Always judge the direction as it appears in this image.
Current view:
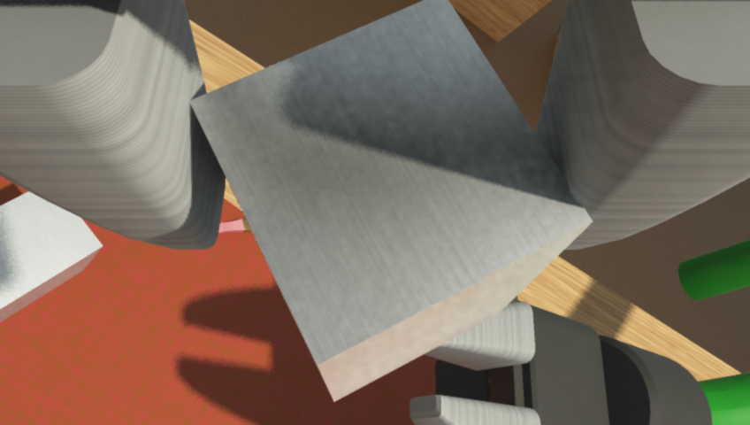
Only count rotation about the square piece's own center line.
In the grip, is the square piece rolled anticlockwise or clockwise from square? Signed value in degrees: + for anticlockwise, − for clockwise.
28
